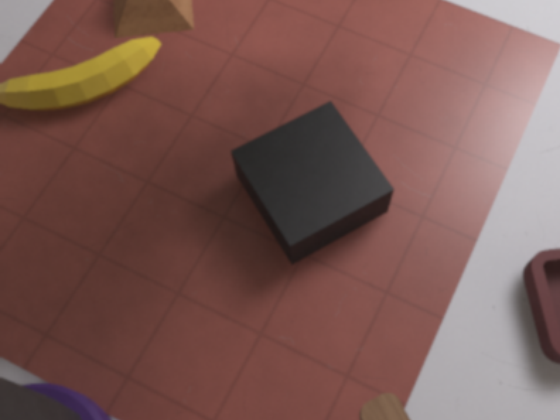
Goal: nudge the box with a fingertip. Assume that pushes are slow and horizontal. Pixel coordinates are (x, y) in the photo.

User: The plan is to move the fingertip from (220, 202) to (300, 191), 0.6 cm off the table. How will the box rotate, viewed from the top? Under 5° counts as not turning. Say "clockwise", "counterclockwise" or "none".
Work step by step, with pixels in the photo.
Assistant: In the photo, it goes mostly right.
The center of mass is at (311, 182). Projected to the push's height, it's at (311, 189).
The push's line passes through the center of mass.
Pushing right, through the center of mass, slides it with almost no turn.
Answer: none
